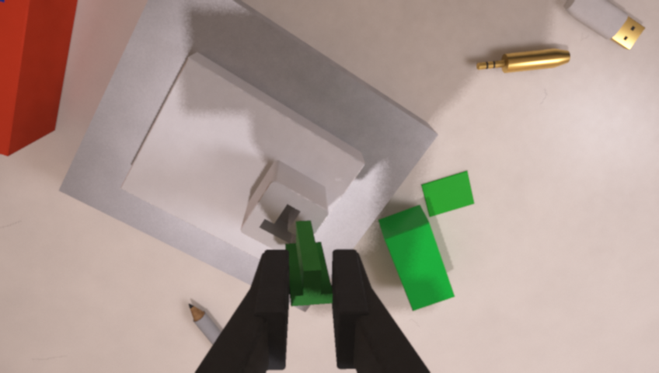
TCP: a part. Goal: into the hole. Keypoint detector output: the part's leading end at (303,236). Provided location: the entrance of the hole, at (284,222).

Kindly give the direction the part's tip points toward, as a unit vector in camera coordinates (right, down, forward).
[-0.14, -0.44, 0.89]
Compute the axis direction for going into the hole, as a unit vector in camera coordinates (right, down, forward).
[-0.04, -0.38, 0.92]
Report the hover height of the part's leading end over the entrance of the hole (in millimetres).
3 mm
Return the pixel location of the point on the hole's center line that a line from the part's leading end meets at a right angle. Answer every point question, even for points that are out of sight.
(284,224)
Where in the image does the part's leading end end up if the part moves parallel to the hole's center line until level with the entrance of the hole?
(303,233)
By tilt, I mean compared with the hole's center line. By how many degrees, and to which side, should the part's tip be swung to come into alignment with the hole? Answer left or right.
6 degrees, right
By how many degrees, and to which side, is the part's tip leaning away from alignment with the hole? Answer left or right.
6 degrees, left
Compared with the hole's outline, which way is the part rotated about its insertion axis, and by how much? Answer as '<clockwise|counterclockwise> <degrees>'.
counterclockwise 31
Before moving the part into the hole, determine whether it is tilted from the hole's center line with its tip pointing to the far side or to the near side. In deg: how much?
near side, 3°
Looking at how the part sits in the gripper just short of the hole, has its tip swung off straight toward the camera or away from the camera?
Its tip has swung 3° toward the camera.
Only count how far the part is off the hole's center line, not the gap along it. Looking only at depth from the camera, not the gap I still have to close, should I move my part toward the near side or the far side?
Toward the near side.
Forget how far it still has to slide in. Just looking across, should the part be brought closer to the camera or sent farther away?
closer
